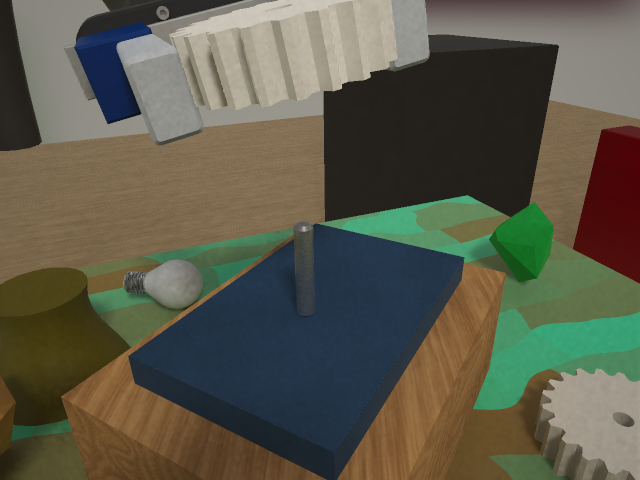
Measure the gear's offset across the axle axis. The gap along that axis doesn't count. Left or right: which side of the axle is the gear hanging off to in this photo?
left

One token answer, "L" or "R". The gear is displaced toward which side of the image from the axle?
L

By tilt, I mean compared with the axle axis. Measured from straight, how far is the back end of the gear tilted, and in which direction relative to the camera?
4°, toward the camera

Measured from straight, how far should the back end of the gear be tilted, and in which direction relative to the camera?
4°, away from the camera

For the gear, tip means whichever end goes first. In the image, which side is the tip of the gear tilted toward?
Right

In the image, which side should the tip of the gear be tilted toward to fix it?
Left
